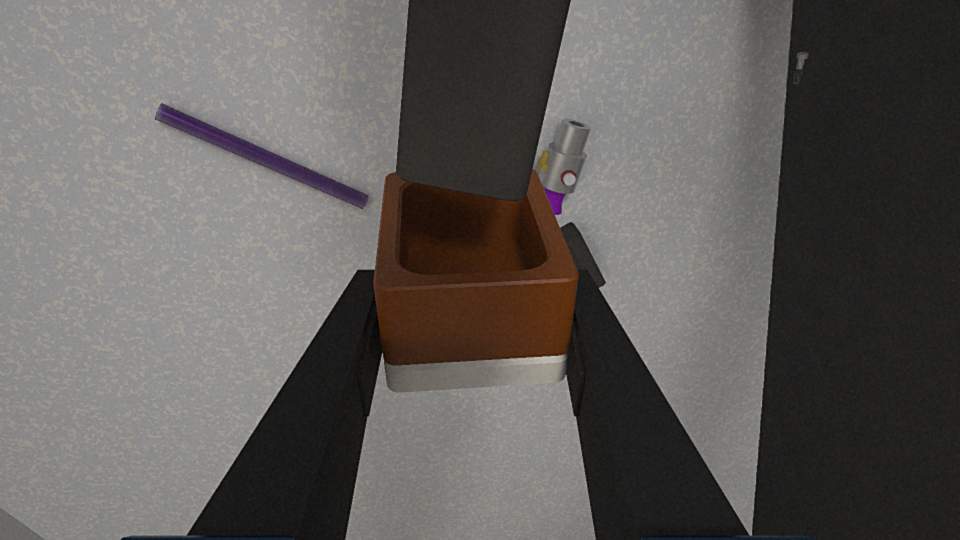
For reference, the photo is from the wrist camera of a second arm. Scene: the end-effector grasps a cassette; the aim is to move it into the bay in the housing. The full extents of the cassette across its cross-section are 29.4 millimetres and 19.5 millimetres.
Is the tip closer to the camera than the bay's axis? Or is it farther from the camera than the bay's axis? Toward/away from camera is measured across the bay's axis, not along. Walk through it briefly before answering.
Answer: Tip at (470, 153), bay at (468, 217)
Gap along the axis ≈ 13.6 mm
Pushed straight in, it lands at (470, 225)
Its miss has a component of 8.7 px closer to the camera
Scale that way ≈ 2.75 px/mm
Offset = 8.7 / 2.75 = 3.2 mm
=> closer
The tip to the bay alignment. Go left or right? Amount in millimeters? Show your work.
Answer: Tip at (470, 153), bay at (468, 217)
Gap along the axis ≈ 13.6 mm
Pushed straight in, it lands at (470, 225)
Its miss has a component of 2.1 px right
Scale that way ≈ 5.54 px/mm
Offset = 2.1 / 5.54 = 0.4 mm
=> 0.4 mm left
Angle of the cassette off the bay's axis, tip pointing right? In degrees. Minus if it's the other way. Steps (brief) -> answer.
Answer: Tip at (470, 153)
20 mm back along its center line: (490, 23)
If it were straight, that would be at (469, 22)
The difference has a component of 21.2 px right
At about 6.96 px/mm, that's 21.2 / 6.96 = 3.0 mm
Its tail end leans asin(3.0 / 20) = 9° that way, so its tip points left
=> -9
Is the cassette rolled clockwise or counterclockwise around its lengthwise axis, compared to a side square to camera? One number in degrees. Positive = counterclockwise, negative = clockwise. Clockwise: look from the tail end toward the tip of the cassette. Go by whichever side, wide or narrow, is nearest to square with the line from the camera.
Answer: -3
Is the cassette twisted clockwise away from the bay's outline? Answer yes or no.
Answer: Yes
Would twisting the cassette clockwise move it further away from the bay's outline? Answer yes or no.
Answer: Yes
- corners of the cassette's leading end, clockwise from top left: (427, 114), (530, 133), (525, 205), (391, 179)
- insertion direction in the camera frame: [0.00, 0.82, 0.58]
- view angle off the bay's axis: 61 degrees
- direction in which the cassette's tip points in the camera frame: [-0.15, 0.81, 0.57]
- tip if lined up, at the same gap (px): (467, 146)
